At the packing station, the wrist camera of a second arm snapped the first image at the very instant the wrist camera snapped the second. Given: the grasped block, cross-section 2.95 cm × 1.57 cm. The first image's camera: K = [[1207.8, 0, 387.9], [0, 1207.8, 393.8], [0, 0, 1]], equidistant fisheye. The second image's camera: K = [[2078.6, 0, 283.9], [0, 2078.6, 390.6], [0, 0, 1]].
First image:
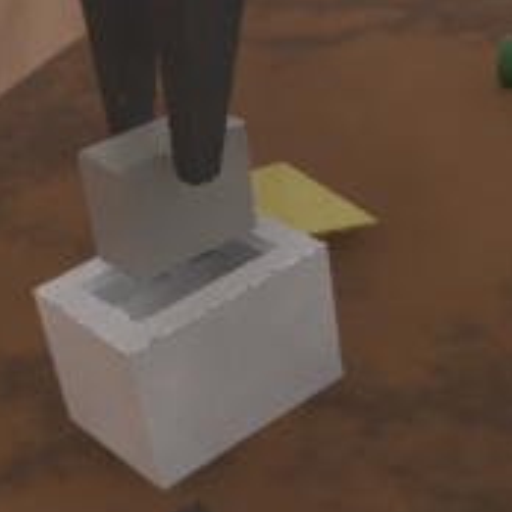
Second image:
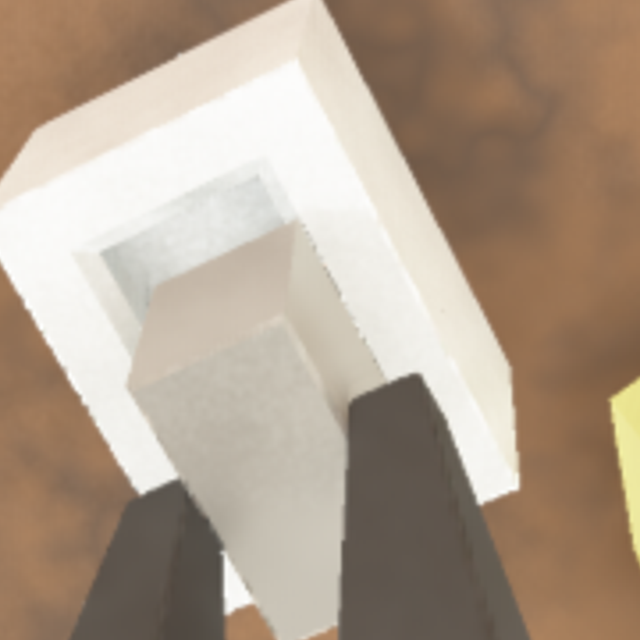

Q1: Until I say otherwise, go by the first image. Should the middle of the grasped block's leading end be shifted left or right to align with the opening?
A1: left
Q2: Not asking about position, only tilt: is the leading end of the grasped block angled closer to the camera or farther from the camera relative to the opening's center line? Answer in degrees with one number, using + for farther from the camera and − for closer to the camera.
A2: -1
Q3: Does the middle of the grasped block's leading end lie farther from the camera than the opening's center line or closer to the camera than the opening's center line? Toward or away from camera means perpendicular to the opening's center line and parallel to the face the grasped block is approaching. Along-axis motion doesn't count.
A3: farther
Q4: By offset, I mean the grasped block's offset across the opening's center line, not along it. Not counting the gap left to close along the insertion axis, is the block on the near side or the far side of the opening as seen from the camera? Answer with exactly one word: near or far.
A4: far
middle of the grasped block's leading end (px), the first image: x=178, y=245
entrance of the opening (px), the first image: x=178, y=265
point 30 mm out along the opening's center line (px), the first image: x=152, y=133
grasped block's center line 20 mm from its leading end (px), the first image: x=164, y=157
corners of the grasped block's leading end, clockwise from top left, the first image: x=102, y=260, x=211, y=209, x=253, y=230, x=141, y=284
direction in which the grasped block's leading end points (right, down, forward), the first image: [0.05, 0.80, 0.59]
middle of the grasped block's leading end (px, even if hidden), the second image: x=296, y=375
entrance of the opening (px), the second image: x=251, y=356
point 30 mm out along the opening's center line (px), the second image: x=222, y=482
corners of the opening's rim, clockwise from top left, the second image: x=95, y=258, x=256, y=180, x=403, y=451, x=246, y=521
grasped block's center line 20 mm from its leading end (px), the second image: x=285, y=464
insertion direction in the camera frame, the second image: [0.07, -0.38, 0.92]
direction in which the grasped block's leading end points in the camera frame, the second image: [0.05, -0.41, 0.91]
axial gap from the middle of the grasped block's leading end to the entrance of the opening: 2.1 mm
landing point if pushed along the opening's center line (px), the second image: x=297, y=367
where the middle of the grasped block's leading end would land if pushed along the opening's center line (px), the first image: x=180, y=253
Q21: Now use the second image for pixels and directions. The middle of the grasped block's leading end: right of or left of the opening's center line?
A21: right
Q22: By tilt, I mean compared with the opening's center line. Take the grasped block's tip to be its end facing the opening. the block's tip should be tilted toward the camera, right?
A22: no
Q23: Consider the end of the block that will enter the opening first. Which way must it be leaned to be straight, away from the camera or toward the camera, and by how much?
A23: Away from the camera, 2°
